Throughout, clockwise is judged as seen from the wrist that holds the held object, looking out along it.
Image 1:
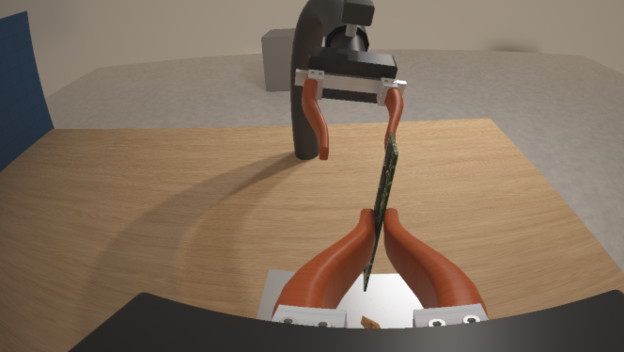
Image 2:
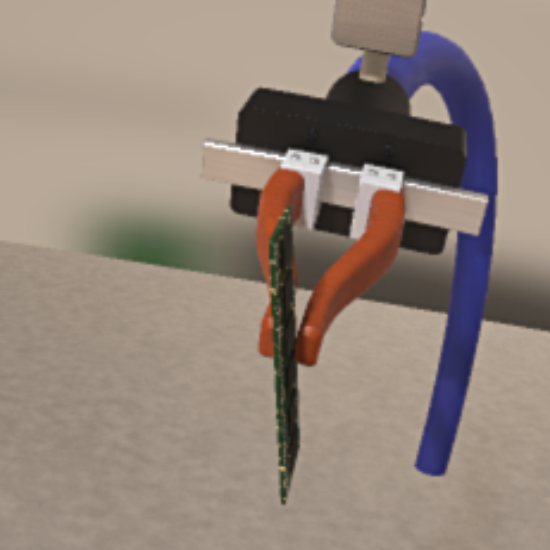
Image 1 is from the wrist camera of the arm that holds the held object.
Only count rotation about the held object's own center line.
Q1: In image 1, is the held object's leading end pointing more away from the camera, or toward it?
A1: away
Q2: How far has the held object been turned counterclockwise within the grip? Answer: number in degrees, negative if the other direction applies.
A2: -11
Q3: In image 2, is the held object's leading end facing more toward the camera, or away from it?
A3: toward
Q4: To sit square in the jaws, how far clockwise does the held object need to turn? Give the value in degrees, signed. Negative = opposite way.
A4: -11
